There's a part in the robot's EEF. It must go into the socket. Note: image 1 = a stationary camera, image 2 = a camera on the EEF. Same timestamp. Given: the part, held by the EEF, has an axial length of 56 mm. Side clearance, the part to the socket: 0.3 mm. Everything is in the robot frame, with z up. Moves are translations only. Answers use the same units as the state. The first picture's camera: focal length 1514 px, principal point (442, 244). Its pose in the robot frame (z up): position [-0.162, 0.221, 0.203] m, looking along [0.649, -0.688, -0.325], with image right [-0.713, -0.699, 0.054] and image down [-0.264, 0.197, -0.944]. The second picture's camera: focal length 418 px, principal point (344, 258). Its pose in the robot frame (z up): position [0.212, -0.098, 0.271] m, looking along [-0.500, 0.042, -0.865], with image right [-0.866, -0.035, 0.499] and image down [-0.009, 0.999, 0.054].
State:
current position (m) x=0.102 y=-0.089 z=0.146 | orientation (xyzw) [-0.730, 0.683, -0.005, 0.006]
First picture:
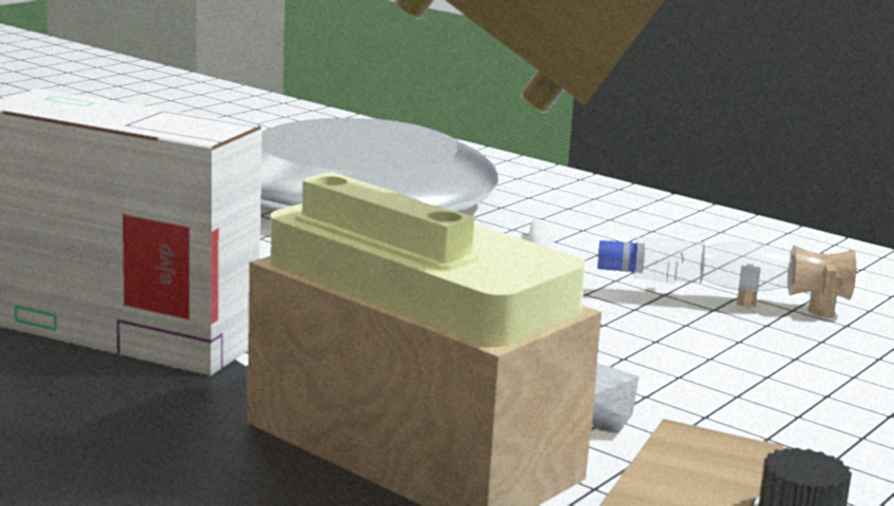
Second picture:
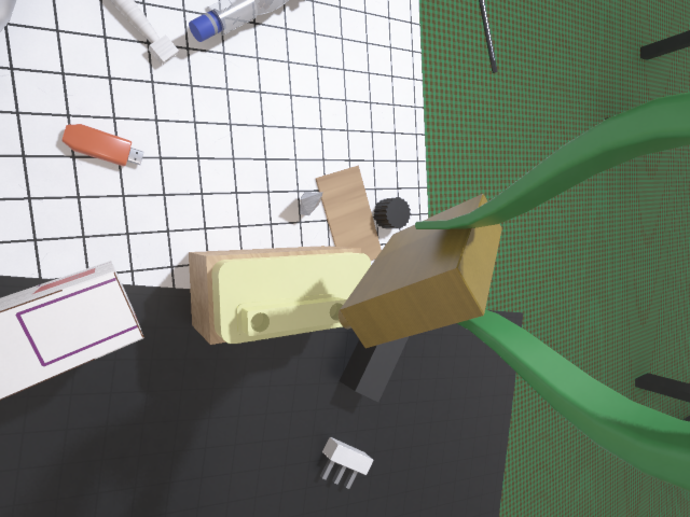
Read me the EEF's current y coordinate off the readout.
-0.089
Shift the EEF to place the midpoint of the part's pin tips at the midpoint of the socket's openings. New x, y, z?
x=0.114 y=-0.071 z=0.106
